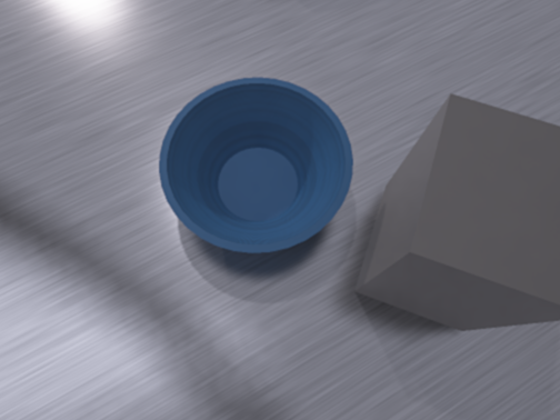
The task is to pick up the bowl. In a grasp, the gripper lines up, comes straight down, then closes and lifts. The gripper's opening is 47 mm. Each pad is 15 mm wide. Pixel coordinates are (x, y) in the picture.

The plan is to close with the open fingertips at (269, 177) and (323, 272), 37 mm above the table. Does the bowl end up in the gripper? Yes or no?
No
